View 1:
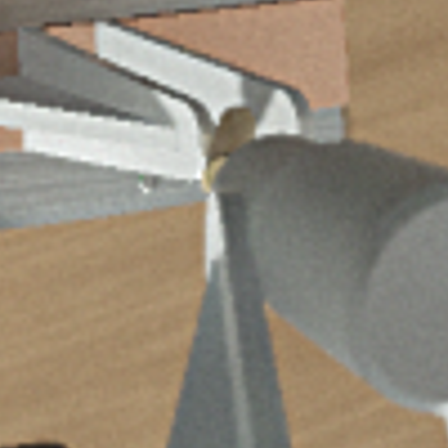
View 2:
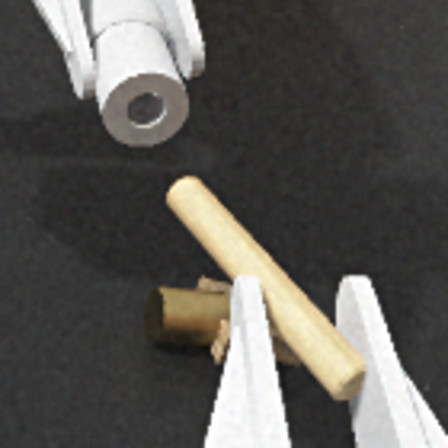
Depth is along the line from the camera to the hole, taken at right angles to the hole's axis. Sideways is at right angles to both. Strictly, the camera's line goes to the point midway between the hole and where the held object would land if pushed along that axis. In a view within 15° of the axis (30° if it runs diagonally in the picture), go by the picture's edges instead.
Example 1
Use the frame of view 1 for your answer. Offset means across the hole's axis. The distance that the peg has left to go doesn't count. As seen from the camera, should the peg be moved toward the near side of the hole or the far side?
near

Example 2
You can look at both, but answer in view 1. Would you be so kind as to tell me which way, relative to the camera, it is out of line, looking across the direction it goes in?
Away from the camera

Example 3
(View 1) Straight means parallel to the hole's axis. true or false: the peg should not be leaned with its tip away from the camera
false

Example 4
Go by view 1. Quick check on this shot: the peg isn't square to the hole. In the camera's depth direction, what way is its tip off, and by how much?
Toward the camera, 14°

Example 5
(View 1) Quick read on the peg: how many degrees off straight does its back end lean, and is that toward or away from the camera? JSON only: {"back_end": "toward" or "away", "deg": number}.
{"back_end": "away", "deg": 14}

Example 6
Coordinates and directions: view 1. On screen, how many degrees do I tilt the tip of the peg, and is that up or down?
10°, up

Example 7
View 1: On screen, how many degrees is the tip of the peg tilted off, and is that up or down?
10°, down
